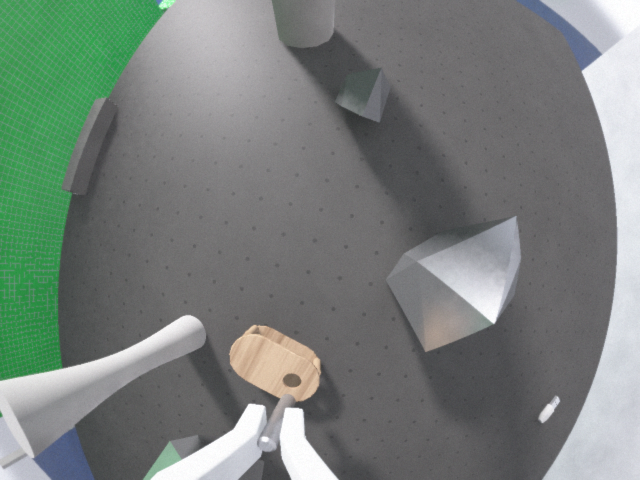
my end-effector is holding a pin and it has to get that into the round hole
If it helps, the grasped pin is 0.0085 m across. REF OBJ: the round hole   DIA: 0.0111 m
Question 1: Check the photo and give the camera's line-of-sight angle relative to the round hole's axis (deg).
28

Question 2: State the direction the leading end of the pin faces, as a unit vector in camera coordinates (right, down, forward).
[0.10, 0.13, 0.99]

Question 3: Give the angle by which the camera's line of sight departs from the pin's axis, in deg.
31

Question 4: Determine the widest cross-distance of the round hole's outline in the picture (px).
19

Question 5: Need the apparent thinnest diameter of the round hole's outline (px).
16

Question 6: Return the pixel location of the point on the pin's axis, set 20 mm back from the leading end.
(280,417)

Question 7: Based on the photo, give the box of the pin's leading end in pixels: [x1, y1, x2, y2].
[283, 394, 293, 403]

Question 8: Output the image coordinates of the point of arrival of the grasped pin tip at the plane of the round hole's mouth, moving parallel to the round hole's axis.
(290,390)

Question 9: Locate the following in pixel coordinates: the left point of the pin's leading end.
(283,397)

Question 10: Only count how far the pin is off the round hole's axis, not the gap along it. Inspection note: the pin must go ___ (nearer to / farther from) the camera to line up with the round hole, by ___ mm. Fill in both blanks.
Nearer to, 6.6 mm

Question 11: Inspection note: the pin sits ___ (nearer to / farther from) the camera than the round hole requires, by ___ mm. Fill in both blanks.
Farther from, 6.6 mm

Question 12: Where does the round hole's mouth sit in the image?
(292,381)

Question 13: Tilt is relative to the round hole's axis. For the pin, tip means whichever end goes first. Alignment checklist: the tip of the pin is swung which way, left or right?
right

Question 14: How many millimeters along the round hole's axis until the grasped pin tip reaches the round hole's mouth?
10.7 mm

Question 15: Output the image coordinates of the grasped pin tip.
(288,399)
